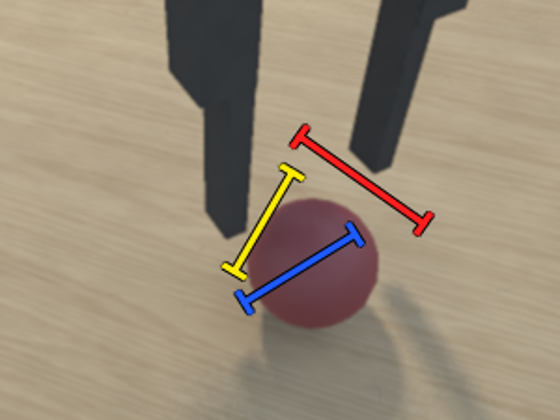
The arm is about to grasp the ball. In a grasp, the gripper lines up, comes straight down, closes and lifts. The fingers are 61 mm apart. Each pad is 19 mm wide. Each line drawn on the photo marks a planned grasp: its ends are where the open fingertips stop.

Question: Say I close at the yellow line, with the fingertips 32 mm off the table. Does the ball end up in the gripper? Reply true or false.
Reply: false
